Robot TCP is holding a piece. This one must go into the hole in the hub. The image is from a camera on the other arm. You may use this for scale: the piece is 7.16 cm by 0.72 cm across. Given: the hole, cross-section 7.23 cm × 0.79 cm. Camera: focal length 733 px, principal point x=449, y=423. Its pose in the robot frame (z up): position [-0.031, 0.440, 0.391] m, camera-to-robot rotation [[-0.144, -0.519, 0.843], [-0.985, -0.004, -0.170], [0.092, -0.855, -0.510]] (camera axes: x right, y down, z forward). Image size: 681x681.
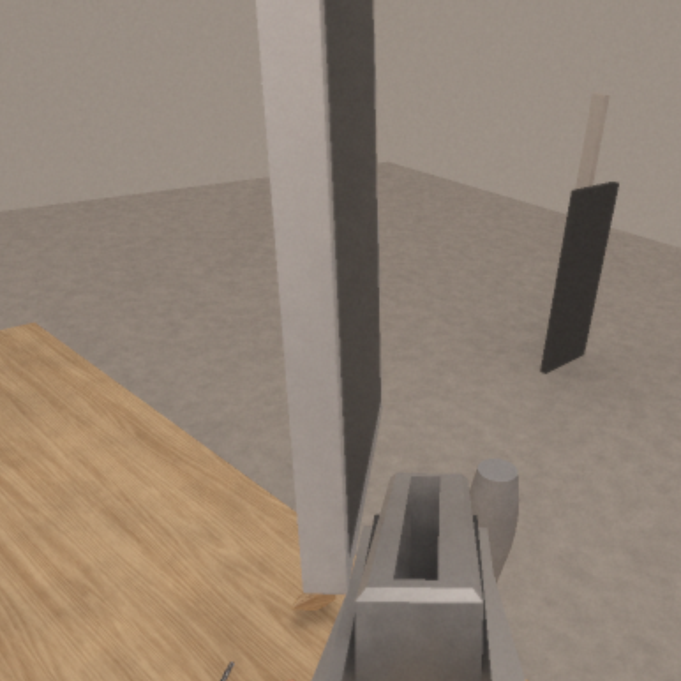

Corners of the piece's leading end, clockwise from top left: x=356, y=414, x=378, y=414, x=342, y=594, x=309, y=593
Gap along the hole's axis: 10.0 mm

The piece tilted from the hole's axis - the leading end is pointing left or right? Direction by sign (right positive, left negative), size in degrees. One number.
0.8
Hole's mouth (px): x=421, y=516

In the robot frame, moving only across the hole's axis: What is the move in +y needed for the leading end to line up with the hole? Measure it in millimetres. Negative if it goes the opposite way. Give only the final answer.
-15.9
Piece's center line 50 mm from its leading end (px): x=341, y=242
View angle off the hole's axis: 72.2°

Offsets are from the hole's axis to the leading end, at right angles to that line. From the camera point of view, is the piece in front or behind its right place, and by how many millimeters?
In front, 9.7 mm

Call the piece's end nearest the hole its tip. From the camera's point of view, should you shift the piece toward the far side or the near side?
The far side
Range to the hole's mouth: 16.6 cm

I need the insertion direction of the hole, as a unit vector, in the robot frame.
[-0.35, -0.02, -0.93]

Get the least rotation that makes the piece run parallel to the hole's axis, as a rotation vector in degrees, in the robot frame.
[2, 15, -1]

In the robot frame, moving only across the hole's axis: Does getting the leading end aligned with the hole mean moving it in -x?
No
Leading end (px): x=351, y=485

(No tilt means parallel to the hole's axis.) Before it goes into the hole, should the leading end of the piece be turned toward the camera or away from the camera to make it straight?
toward
